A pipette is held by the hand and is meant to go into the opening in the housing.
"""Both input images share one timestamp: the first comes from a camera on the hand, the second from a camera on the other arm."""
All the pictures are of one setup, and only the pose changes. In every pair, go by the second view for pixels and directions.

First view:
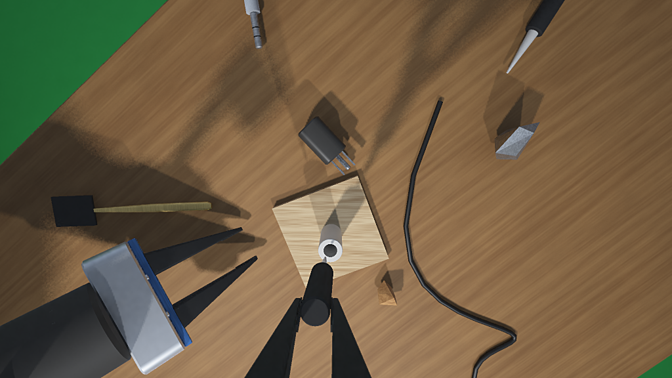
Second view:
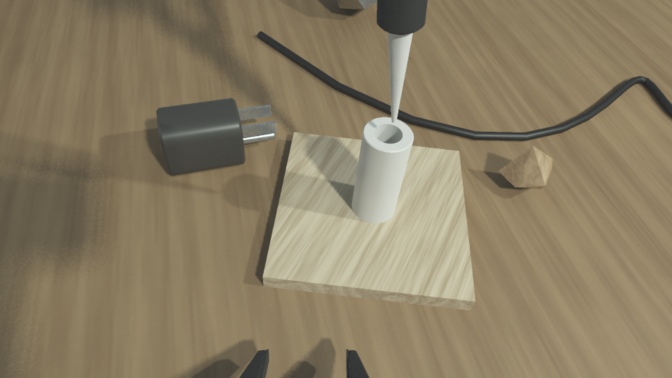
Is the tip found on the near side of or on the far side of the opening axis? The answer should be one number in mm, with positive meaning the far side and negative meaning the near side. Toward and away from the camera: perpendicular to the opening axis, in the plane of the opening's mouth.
-4.3

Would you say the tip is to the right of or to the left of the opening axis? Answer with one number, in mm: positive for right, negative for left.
1.1
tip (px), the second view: x=393, y=121
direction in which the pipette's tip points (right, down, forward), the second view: [0.03, 0.67, 0.74]
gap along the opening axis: 10.4 mm

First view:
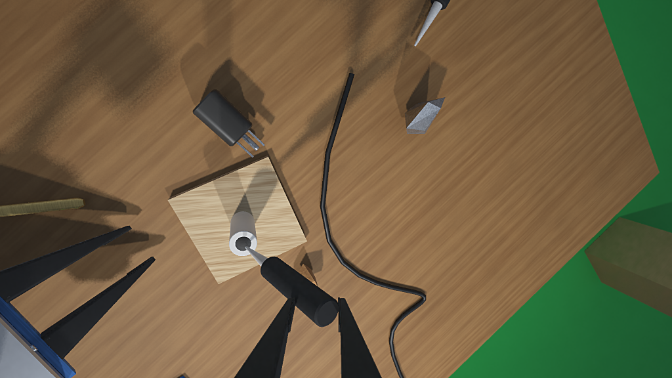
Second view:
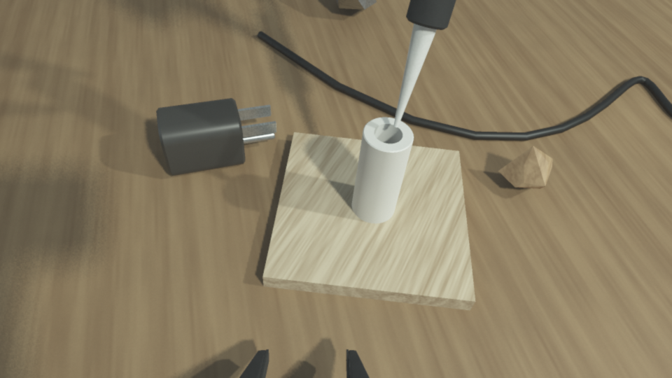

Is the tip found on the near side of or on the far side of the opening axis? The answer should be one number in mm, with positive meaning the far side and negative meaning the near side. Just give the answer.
1.5

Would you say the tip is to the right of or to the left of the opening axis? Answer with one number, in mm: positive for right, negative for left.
2.2
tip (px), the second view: x=395, y=126
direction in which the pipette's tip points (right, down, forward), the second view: [-0.21, 0.85, 0.48]
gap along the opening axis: 3.1 mm

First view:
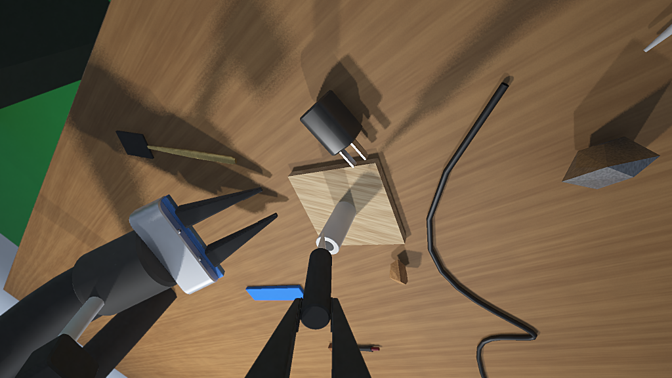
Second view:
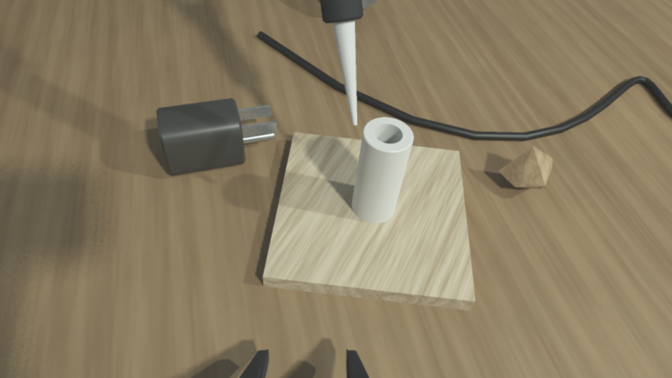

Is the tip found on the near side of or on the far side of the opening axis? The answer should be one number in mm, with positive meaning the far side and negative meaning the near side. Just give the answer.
1.3

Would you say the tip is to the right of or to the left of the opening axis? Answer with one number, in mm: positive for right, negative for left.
-13.7
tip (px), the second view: x=354, y=124
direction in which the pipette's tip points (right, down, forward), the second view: [0.12, 0.92, 0.36]
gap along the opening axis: 0.6 mm
